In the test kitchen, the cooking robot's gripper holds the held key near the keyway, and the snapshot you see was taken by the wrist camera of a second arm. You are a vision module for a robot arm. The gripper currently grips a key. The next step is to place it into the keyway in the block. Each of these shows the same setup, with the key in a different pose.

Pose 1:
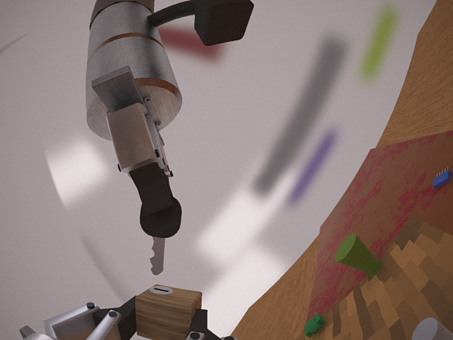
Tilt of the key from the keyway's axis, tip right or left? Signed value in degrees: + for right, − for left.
-0.5

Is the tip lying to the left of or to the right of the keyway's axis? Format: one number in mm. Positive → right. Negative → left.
-3.6

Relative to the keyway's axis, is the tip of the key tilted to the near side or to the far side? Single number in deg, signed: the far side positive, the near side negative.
0.2

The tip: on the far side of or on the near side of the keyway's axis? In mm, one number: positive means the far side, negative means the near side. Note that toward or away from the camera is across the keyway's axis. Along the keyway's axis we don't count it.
1.7
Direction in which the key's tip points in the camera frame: [-0.07, 0.96, -0.26]

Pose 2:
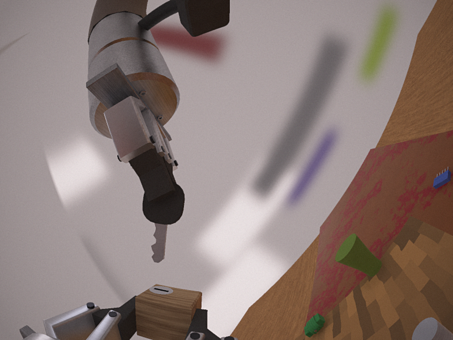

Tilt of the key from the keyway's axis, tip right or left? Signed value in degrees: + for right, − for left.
-1.5

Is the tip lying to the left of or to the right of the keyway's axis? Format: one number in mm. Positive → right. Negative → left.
-3.3

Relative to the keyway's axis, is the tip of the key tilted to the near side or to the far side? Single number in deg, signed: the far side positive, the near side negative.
-0.3
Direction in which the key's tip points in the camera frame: [-0.08, 0.96, -0.28]

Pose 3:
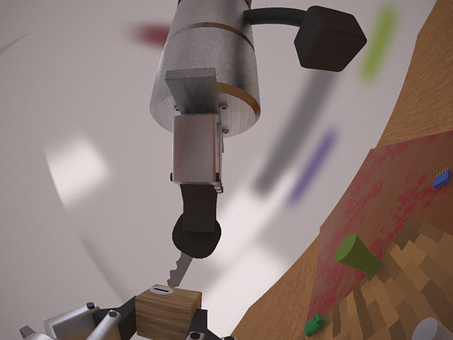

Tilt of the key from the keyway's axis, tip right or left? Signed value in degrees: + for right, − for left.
-20.9

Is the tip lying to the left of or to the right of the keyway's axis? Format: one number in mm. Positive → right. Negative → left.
5.5

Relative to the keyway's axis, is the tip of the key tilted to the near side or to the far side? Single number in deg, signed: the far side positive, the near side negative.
8.8

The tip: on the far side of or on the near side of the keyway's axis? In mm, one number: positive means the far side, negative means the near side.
-2.2
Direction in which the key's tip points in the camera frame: [-0.44, 0.88, -0.20]
